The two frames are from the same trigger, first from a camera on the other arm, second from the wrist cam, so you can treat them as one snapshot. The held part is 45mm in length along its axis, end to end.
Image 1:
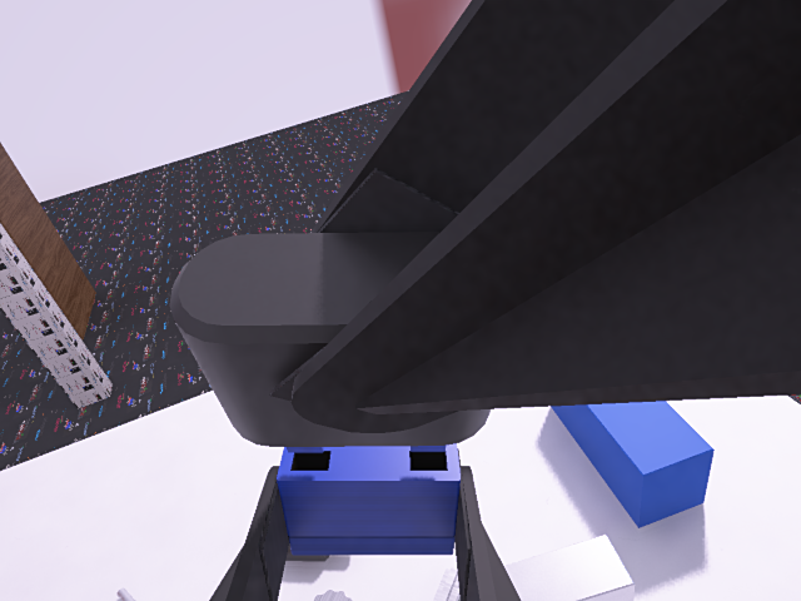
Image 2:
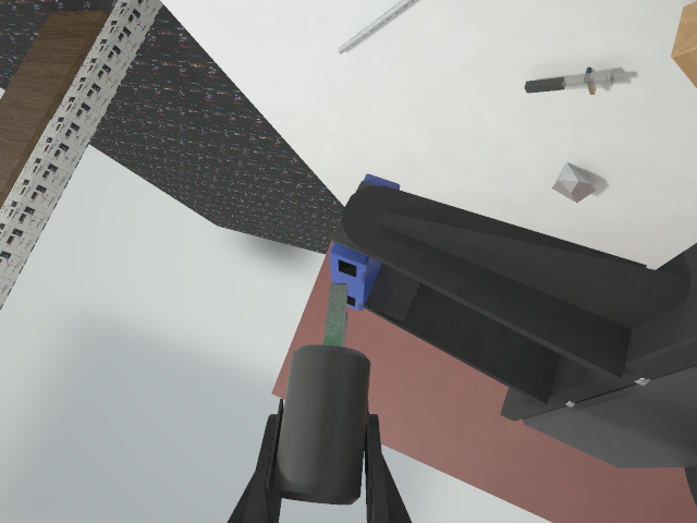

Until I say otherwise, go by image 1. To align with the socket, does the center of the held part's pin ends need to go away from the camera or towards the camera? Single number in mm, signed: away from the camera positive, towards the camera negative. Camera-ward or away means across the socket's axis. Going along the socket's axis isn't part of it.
-0.1
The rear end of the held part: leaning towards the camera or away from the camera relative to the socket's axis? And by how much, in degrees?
16° towards
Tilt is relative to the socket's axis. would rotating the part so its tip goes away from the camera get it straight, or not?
no
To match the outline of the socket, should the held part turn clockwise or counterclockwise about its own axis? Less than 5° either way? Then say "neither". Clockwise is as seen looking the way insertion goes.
neither
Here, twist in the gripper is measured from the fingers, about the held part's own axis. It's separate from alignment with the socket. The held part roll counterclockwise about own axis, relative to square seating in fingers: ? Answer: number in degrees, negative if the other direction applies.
0
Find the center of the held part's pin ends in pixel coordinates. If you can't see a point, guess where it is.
(367, 442)
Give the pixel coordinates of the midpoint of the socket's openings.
(369, 460)
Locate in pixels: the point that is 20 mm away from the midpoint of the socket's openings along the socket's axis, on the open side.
(365, 380)
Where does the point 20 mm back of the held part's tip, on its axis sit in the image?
(359, 386)
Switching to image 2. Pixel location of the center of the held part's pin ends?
(340, 301)
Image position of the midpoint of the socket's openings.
(347, 285)
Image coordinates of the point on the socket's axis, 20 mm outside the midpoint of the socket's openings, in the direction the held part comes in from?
(317, 355)
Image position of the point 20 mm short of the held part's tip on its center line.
(331, 380)
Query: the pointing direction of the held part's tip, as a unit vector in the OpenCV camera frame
[0.10, -0.91, 0.40]
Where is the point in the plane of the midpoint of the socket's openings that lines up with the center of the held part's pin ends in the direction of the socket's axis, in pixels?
(347, 285)
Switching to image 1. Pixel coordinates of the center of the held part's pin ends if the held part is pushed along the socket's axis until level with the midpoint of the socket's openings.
(368, 460)
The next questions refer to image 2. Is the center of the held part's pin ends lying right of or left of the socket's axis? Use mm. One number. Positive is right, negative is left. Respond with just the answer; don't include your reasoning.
0.0
